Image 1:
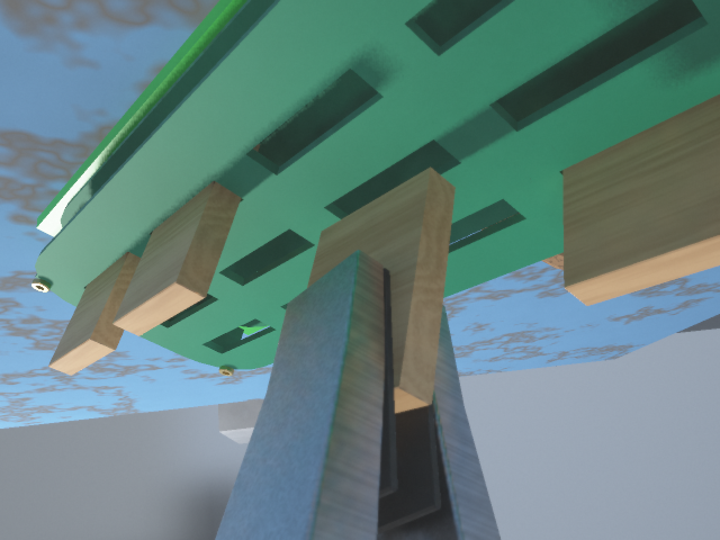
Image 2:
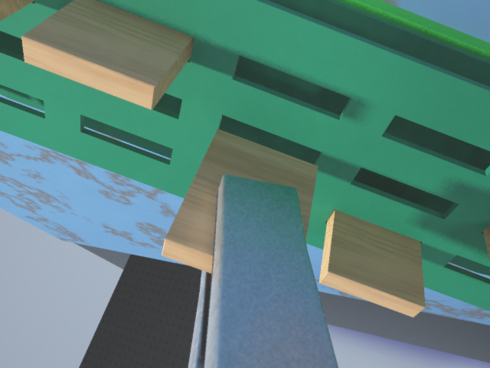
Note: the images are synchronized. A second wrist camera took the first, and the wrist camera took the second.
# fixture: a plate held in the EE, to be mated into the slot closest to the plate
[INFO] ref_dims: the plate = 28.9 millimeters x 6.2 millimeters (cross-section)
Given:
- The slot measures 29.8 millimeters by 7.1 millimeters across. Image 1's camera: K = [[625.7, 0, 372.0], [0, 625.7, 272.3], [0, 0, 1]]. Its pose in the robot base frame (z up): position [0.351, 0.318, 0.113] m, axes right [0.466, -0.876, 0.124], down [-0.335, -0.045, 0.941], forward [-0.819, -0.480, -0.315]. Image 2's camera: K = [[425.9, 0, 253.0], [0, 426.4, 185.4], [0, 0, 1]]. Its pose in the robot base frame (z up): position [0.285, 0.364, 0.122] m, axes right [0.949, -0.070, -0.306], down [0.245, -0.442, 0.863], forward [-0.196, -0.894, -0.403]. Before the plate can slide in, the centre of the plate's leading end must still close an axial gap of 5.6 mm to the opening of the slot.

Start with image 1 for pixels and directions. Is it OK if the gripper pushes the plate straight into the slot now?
Yes. It's lined up and straight, so push it straight in.
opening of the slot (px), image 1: (387, 186)
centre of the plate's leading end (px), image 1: (383, 210)
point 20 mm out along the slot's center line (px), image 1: (370, 275)
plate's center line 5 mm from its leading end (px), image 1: (379, 231)
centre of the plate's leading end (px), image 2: (265, 155)
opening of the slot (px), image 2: (268, 143)
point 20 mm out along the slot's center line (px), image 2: (253, 190)
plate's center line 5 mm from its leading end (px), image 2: (261, 166)
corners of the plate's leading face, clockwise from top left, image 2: (217, 128), (318, 165), (309, 181), (213, 145)
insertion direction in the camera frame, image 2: [0.22, -0.66, 0.71]
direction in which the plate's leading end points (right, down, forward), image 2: [0.21, -0.67, 0.72]
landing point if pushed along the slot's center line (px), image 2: (268, 143)
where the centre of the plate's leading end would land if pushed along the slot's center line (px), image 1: (388, 186)
